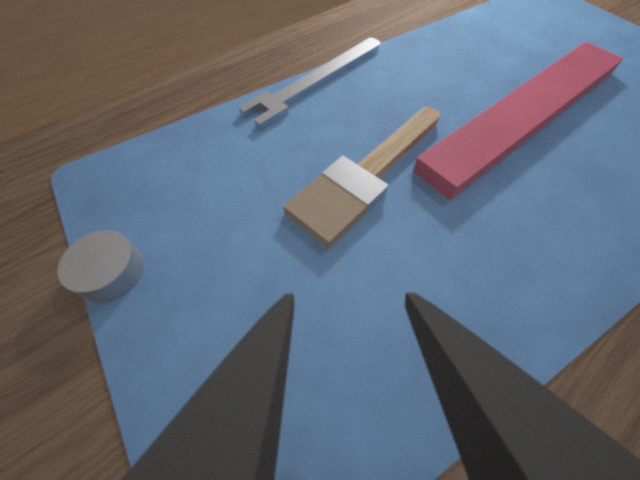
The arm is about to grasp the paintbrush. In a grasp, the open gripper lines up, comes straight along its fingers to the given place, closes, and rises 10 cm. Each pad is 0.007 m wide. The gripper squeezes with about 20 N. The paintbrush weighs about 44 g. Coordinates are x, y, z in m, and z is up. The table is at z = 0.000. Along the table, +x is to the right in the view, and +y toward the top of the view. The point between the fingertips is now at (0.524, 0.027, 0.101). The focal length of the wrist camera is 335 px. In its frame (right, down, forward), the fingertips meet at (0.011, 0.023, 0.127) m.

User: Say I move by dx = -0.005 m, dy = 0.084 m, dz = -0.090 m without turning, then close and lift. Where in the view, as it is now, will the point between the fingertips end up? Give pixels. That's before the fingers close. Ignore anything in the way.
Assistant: (329, 236)

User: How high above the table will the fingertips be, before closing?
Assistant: 0.010 m

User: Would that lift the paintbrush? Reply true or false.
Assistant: false

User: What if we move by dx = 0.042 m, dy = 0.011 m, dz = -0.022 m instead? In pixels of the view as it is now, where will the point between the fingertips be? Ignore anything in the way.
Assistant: (438, 294)

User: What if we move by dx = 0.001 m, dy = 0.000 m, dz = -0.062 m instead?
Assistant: (345, 341)
